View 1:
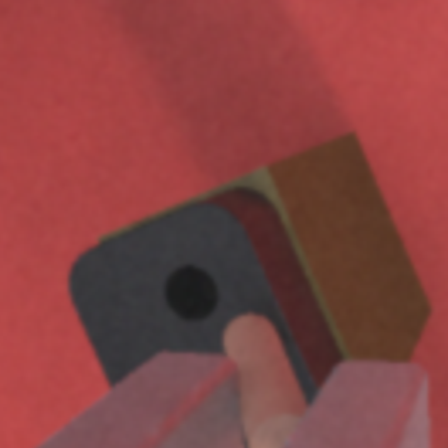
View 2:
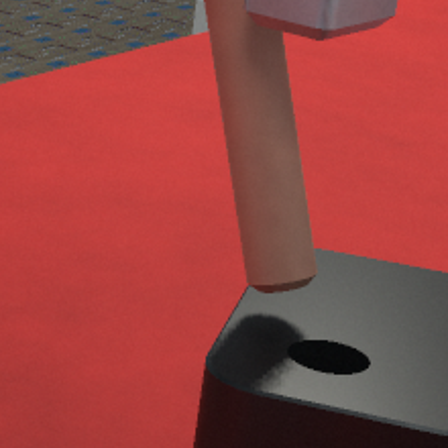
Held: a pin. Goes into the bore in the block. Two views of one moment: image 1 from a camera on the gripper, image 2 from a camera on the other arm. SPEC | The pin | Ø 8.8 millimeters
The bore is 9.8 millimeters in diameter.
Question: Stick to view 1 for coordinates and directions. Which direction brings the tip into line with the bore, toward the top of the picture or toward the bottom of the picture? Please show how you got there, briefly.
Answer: Tip at (250, 338), bore at (191, 293)
Gap along the axis ≈ 3.6 mm
Pushed straight in, it lands at (255, 333)
Its miss has a component of 36.6 px toward the bottom of the picture
Scale that way ≈ 5.76 px/mm
Offset = 36.6 / 5.76 = 6.4 mm
Answer: up
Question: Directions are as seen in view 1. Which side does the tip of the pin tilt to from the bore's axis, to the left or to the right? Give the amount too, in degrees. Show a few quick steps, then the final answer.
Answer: Tip at (250, 338)
30 mm back along its center line: (267, 393)
If it were straight, that would be at (194, 392)
The difference has a component of 70.2 px to the right
At about 6.89 px/mm, that's 70.2 / 6.89 = 10.2 mm
Its tail end leans asin(10.2 / 30) = 20° that way, so its tip points to the left
Answer: 20° left
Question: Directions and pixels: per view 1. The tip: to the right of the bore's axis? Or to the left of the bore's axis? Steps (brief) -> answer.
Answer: Tip at (250, 338), bore at (191, 293)
Gap along the axis ≈ 3.6 mm
Pushed straight in, it lands at (255, 333)
Its miss has a component of 62.8 px to the right
Scale that way ≈ 5.64 px/mm
Offset = 62.8 / 5.64 = 11.1 mm
Answer: right
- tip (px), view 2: (283, 287)
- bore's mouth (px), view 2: (328, 356)
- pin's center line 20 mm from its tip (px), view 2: (259, 128)
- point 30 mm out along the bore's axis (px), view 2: (371, 113)
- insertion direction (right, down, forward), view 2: [-0.08, 0.92, 0.39]
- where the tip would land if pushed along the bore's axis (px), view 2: (279, 313)
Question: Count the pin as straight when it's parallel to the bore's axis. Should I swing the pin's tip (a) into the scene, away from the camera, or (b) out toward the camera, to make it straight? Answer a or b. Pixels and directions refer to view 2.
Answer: a
